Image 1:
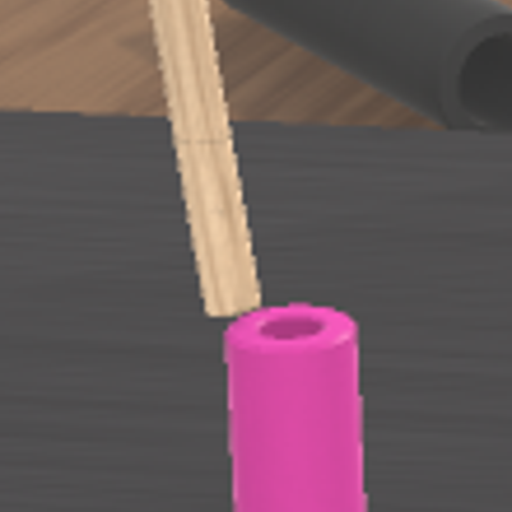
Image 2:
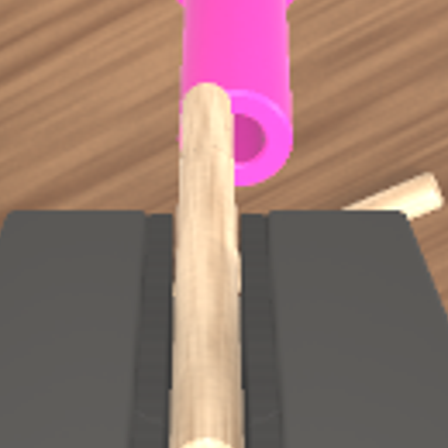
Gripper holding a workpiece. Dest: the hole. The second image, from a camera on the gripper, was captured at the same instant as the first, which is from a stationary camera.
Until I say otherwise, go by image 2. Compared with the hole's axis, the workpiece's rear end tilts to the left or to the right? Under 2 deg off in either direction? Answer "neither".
neither

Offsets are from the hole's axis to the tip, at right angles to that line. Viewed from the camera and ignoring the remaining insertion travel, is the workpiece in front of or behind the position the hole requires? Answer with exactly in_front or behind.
in_front

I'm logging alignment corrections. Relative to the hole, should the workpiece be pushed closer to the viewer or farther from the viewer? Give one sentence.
It should be pushed farther from the viewer.

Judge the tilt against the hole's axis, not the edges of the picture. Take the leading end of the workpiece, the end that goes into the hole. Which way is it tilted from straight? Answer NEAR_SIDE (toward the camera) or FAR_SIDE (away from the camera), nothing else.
FAR_SIDE

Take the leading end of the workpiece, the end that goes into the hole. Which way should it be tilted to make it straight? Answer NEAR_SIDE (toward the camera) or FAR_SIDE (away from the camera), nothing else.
NEAR_SIDE
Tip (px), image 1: (234, 312)
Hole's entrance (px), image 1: (290, 326)
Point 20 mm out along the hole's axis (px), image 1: (278, 85)
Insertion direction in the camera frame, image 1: [0.04, 0.98, 0.21]
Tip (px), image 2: (206, 106)
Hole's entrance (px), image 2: (235, 141)
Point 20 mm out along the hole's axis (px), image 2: (235, 307)
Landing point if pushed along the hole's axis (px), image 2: (206, 101)
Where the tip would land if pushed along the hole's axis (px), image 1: (234, 320)
